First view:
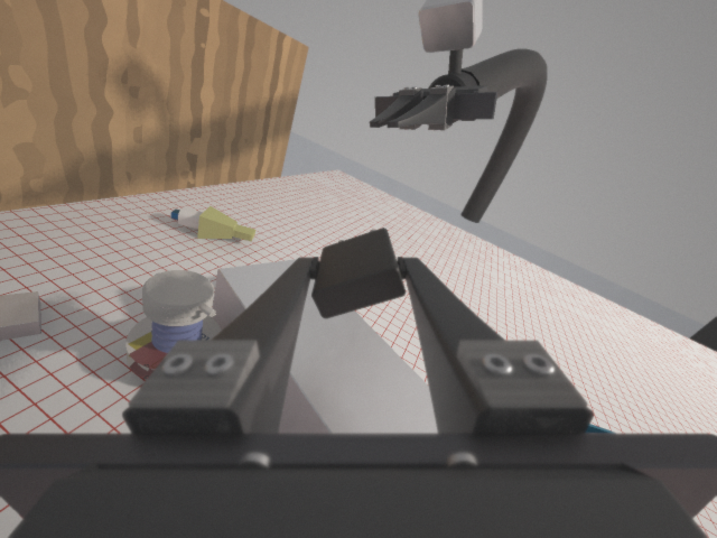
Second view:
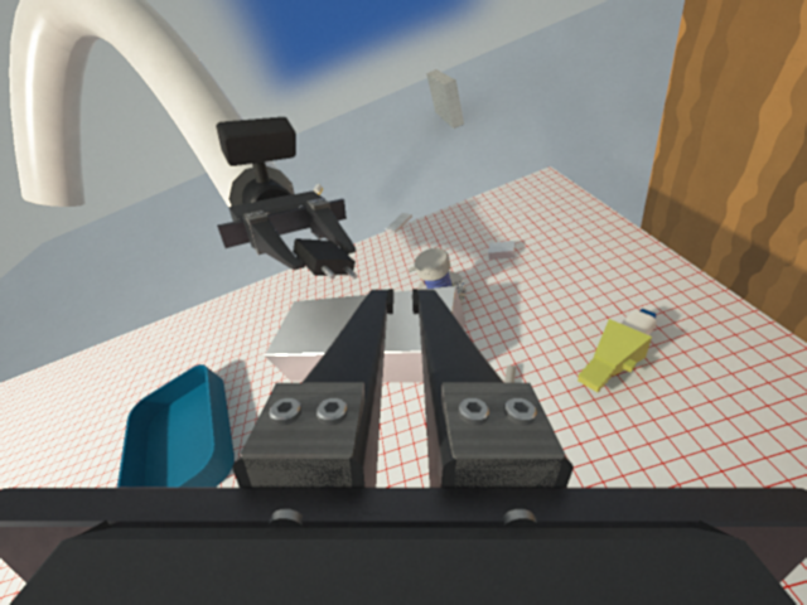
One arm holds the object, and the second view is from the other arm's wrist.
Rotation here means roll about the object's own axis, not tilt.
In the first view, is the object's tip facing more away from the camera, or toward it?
Away
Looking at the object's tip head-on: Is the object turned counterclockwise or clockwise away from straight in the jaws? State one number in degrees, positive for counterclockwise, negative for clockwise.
-19
